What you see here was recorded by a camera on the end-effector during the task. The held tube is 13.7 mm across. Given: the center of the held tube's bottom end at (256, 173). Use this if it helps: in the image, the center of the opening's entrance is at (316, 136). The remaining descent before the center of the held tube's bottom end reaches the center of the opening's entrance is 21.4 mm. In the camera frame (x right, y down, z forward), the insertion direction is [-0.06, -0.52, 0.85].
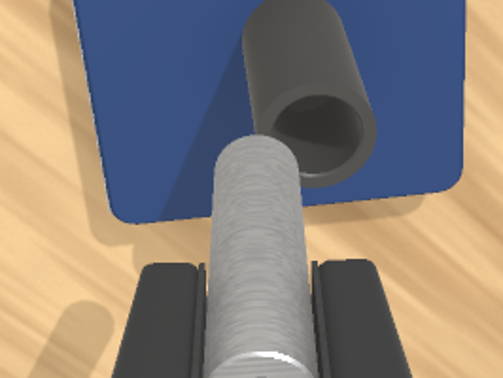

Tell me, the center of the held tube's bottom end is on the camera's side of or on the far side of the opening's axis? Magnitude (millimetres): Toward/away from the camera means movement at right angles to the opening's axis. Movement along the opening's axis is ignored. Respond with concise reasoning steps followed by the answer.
Tip at (256, 173), opening at (316, 136)
Gap along the axis ≈ 21.4 mm
Pushed straight in, it lands at (247, 112)
Its miss has a component of 37.2 px towards the camera
Scale that way ≈ 4.85 px/mm
Offset = 37.2 / 4.85 = 7.7 mm
Answer: 7.7 mm to the camera's side
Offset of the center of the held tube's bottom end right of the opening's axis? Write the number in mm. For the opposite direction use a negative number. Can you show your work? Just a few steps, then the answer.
Tip at (256, 173), opening at (316, 136)
Gap along the axis ≈ 21.4 mm
Pushed straight in, it lands at (247, 112)
Its miss has a component of 62.9 px left
Scale that way ≈ 5.55 px/mm
Offset = 62.9 / 5.55 = 11.3 mm
Answer: -11.3
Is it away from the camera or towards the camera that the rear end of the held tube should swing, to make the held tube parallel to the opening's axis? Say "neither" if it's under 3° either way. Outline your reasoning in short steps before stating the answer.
If it were straight, the held tube would be seen about 31° from end-on
It's seen about 26° from end-on
Its rear end leans 31 - 26 = 5° towards the camera, so its tip points away from the camera
Answer: Away
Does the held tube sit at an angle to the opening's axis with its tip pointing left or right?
Right
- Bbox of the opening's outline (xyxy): [271, 96, 361, 175]
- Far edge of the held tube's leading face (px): (263, 209)
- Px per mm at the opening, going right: 5.5
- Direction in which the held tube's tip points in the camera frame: [0.01, -0.45, 0.89]
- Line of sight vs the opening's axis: 30°
